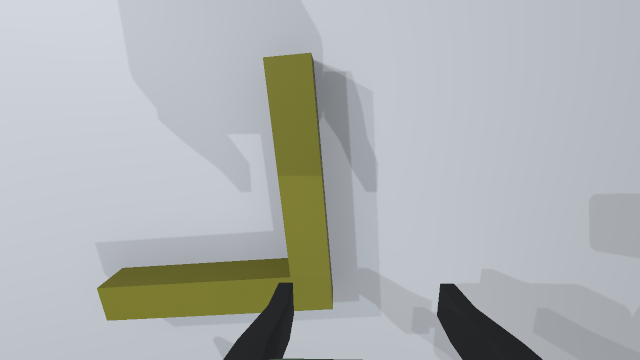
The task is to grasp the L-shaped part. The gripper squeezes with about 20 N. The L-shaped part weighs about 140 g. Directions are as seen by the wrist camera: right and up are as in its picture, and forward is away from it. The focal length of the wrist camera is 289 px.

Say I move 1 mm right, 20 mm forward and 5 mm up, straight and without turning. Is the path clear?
Yes.

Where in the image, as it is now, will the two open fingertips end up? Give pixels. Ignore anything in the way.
[297, 274] and [424, 275]

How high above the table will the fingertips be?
34 mm
